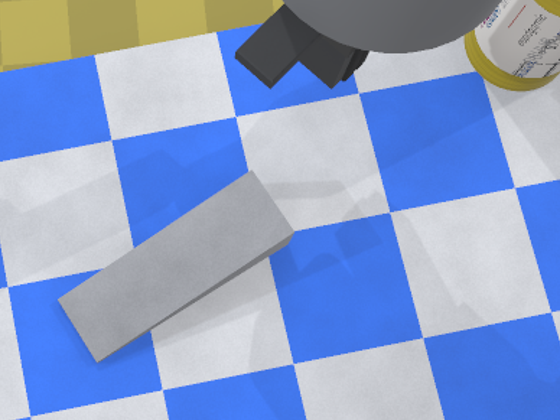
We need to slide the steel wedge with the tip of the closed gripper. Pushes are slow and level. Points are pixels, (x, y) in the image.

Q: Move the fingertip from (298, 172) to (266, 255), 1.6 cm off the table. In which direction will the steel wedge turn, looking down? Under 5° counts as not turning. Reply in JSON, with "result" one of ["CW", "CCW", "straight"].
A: {"result": "CW"}
